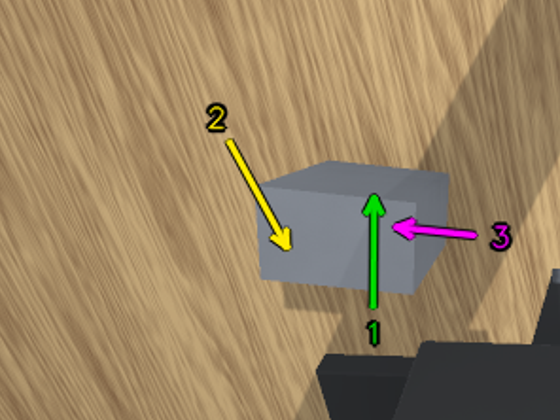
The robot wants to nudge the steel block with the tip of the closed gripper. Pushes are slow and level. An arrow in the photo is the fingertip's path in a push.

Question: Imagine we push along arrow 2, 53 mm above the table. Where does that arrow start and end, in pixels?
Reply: From (229, 141) to (287, 247)

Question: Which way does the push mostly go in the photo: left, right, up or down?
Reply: down

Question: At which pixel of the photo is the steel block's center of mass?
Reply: (366, 220)

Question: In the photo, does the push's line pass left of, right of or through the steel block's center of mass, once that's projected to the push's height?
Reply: Left of it

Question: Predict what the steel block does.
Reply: It slides, and turns counterclockwise by about 15° (seen from above).
